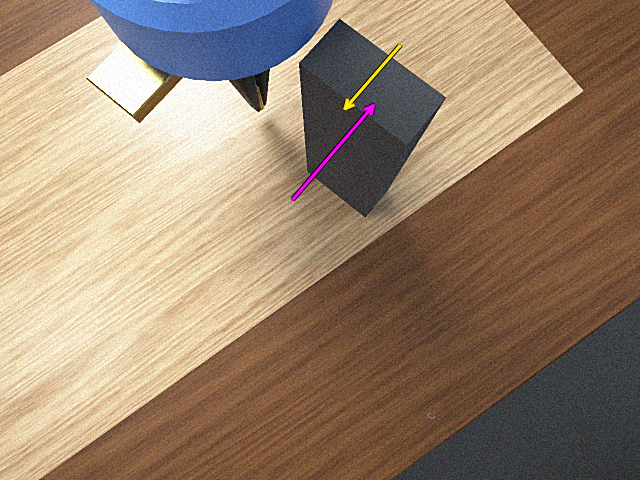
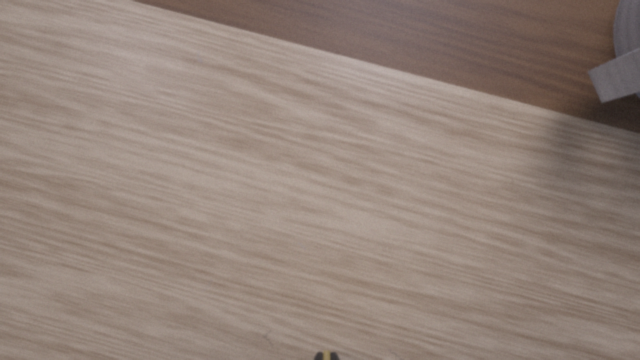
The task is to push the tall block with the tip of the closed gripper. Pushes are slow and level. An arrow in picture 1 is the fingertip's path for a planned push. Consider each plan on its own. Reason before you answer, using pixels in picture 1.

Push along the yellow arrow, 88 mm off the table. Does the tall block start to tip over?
Center of mass: [355, 145]
Path: [399, 45] to [345, 108]
The push is 88 mm up, and the edge of the base is 12 mm past the center of mass.
Tipping takes table friction over about 0.1, and most tables have more.
Answer: Yes

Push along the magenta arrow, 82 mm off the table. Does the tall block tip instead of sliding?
Center of mass: [355, 145]
Path: [293, 198] to [373, 105]
The push is 82 mm up, and the edge of the base is 11 mm past the center of mass.
Tipping takes table friction over about 0.1, and most tables have more.
Answer: Yes.
